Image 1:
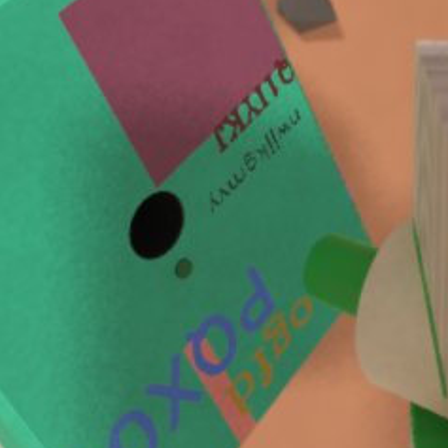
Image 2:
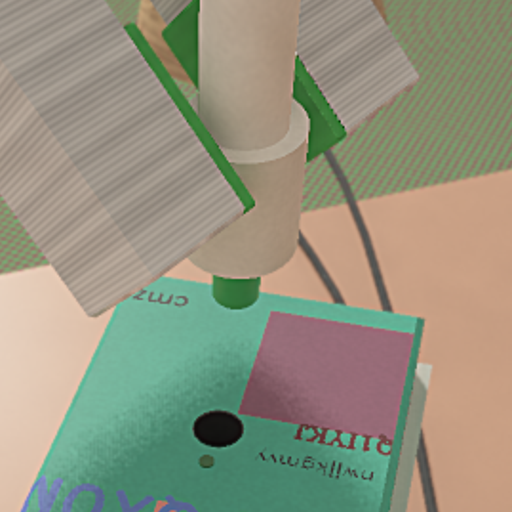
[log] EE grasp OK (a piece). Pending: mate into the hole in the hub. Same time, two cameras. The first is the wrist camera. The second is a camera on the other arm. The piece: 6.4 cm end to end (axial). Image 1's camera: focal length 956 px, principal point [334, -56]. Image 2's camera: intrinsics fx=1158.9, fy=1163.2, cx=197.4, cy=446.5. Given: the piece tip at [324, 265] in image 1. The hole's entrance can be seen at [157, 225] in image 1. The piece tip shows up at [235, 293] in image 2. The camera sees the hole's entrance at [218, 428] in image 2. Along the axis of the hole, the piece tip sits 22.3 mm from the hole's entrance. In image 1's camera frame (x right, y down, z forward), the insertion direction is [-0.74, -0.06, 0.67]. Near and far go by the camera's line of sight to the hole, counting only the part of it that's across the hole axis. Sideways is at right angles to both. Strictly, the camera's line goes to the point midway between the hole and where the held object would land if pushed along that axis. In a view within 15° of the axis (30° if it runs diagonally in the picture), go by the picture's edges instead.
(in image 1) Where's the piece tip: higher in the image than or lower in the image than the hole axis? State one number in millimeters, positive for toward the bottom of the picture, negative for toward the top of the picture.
-2.2
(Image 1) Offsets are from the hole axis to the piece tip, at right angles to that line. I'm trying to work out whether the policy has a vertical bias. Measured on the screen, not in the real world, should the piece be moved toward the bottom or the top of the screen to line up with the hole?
Bottom
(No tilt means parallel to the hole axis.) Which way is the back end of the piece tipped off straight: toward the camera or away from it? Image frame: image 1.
The back end is tipped away from the camera.
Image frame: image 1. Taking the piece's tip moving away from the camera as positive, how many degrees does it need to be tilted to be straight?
4°
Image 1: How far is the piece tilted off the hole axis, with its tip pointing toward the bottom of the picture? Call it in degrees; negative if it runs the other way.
0
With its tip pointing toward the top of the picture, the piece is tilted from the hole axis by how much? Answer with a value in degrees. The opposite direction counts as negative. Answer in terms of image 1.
0
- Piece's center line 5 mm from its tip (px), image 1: [371, 284]
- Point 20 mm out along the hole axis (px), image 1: [299, 284]
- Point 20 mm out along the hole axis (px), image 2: [219, 313]
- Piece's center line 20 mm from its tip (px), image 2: [242, 155]
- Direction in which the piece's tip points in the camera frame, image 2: [-0.01, 0.63, 0.78]
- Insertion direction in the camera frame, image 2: [0.01, 0.68, 0.74]
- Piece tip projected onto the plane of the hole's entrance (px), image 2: [233, 423]
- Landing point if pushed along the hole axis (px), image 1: [163, 203]
